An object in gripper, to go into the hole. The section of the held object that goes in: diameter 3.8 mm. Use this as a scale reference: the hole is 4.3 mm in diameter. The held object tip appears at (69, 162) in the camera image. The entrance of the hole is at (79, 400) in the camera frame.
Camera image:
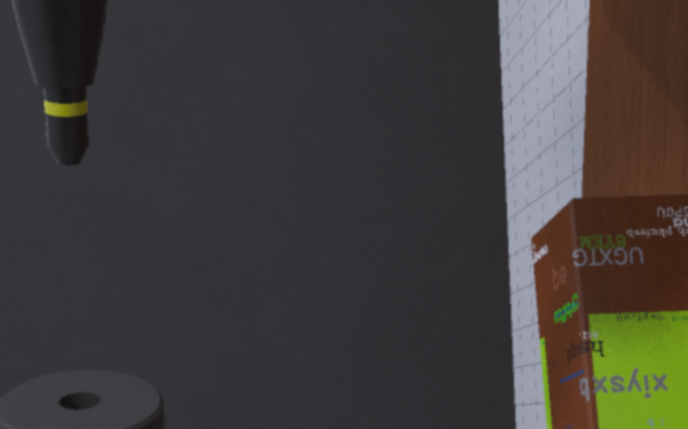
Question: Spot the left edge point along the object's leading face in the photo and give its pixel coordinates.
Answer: (57, 162)
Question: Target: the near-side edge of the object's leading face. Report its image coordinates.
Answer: (69, 165)
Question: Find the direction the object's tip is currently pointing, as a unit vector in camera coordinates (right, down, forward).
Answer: [-0.03, 0.85, 0.53]
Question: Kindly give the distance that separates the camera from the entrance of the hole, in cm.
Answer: 9.8 cm
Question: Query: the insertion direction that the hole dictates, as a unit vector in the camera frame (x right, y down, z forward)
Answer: [0.01, 0.90, 0.43]
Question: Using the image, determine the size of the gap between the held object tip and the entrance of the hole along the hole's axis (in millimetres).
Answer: 23.6
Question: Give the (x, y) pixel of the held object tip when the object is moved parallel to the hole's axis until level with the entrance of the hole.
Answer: (85, 394)
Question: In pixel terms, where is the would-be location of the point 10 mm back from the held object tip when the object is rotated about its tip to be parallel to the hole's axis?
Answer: (61, 46)
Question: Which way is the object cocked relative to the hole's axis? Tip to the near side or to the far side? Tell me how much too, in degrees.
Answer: 6° to the far side
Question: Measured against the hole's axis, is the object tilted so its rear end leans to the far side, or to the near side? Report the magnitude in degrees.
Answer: 6° to the near side
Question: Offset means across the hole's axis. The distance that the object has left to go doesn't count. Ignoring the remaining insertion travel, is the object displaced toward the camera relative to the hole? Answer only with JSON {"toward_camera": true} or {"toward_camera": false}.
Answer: {"toward_camera": false}
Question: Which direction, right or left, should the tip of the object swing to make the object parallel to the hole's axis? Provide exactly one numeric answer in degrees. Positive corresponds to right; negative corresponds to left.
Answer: +1
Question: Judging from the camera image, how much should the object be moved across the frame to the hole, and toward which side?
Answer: 0.6 mm toward the left
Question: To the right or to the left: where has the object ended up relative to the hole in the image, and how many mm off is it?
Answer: To the right, 0.6 mm
